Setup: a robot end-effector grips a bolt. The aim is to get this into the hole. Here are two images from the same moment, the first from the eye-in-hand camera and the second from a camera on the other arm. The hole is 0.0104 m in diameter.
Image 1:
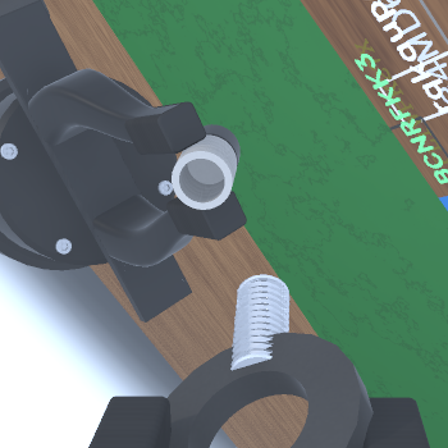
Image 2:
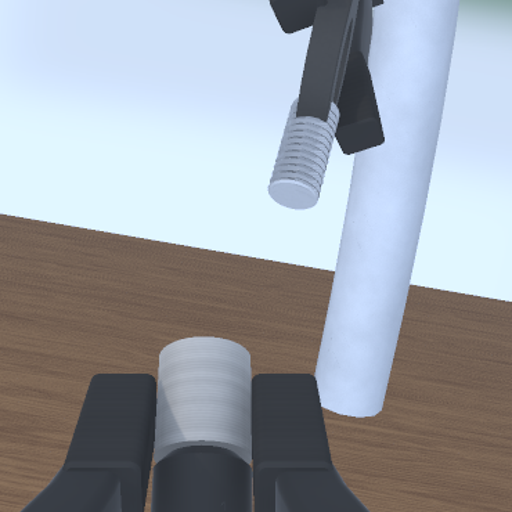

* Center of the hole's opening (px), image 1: [202, 180]
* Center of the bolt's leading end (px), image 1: [263, 293]
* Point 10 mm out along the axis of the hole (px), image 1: [196, 193]
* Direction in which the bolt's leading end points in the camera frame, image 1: [0.00, -0.63, 0.78]
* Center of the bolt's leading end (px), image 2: [292, 196]
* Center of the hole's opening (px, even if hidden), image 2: [205, 358]
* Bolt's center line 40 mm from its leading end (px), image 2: [334, 38]
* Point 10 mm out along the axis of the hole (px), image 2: [206, 301]
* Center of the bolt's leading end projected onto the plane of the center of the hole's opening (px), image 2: [302, 387]
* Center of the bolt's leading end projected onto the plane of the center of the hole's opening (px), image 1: [270, 223]
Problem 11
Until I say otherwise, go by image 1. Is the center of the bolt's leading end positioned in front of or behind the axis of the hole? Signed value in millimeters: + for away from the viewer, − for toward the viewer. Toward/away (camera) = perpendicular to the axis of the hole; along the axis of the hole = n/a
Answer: 6
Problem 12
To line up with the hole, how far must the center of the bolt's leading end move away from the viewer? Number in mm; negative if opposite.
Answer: -6
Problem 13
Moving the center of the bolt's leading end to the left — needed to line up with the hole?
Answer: Yes
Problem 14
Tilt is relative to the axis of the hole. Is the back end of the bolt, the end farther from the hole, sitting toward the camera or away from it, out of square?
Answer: Away from it
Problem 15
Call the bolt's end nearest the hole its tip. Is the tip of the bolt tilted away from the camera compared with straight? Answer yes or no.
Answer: no
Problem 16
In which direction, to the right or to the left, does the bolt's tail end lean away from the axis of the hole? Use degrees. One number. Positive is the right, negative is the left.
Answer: 3
